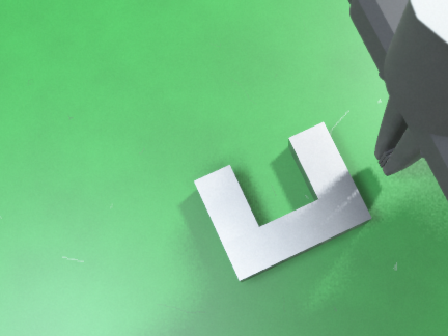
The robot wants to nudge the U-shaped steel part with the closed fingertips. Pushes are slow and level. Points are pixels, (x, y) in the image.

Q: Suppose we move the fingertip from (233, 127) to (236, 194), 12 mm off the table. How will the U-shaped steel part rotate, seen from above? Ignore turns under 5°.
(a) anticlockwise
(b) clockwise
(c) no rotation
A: a
